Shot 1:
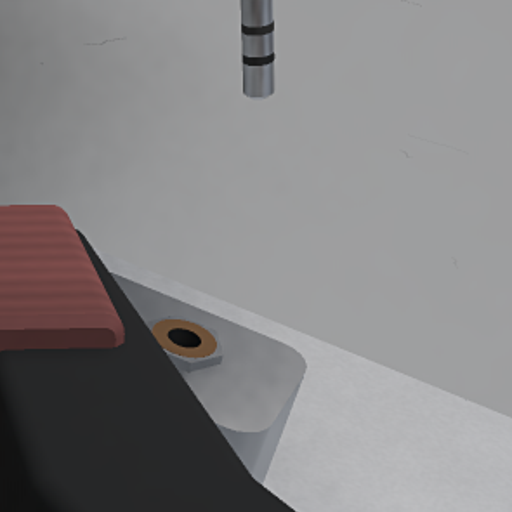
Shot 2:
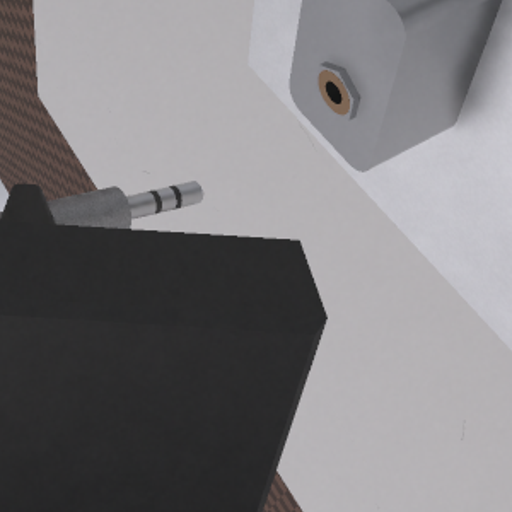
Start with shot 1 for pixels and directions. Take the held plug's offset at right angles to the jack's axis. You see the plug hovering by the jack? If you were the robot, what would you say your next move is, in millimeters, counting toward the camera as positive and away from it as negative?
+6.2 mm

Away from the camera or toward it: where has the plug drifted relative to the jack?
Away from it

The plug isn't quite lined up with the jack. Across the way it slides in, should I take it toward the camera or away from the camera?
toward

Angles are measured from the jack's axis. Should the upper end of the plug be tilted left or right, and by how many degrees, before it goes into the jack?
Right, 18 degrees
